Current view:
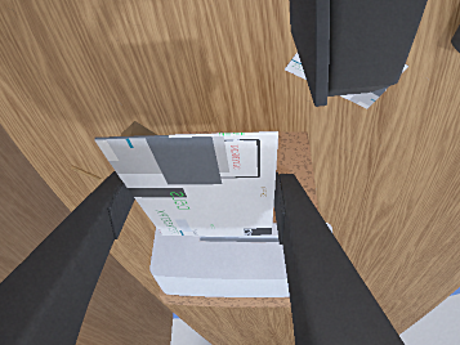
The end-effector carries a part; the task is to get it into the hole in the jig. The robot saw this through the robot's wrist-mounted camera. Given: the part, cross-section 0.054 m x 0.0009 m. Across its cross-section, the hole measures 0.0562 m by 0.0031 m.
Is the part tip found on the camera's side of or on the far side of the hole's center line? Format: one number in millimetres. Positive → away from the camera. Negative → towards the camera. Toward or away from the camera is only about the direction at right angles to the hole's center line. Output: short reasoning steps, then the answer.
Tip at (216, 235), hole at (246, 239)
Gap along the axis ≈ 38.7 mm
Pushed straight in, it lands at (220, 264)
Its miss has a component of 24.2 px towards the camera
Scale that way ≈ 1.51 px/mm
Offset = 24.2 / 1.51 = 16.0 mm
Answer: -16.0
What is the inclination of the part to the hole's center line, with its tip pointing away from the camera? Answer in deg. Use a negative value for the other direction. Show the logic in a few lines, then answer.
If it were straight, the part would be seen about 27° from end-on
It's seen about 20° from end-on
Its tail end leans 27 - 20 = 7° towards the camera, so its tip points away from the camera
Answer: 7
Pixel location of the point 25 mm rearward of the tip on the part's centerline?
(209, 216)
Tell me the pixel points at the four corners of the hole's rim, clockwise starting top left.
(200, 235), (292, 236), (292, 241), (199, 240)
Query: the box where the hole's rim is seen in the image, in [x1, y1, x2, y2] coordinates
[199, 235, 292, 241]
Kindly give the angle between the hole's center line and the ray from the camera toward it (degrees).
26
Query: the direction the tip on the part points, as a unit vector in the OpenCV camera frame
[0.05, 0.57, 0.82]
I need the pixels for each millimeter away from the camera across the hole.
1.5
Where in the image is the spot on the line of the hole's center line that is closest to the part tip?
(246, 205)
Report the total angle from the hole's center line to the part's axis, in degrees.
9
